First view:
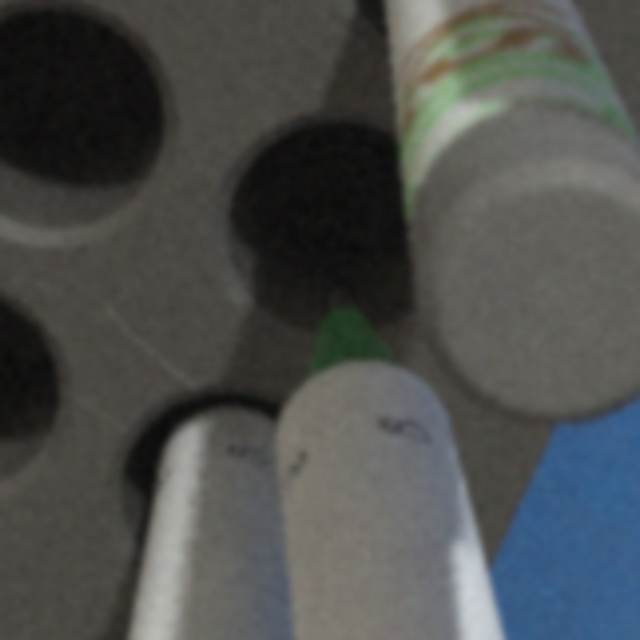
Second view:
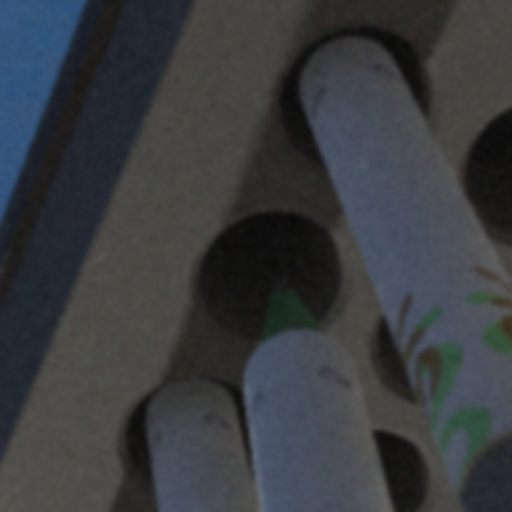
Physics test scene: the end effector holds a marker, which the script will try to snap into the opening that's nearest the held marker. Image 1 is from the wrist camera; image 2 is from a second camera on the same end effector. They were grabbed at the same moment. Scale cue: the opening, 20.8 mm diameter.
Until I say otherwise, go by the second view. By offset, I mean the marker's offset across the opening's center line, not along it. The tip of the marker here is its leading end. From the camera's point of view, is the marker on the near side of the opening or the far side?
The near side.
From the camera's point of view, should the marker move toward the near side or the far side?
Toward the far side.
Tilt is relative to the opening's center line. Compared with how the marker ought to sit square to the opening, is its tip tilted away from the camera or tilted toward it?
Away from the camera
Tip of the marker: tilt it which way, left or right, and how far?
2° to the left
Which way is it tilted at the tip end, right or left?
right
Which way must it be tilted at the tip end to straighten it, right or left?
left
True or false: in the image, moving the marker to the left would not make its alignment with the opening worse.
True
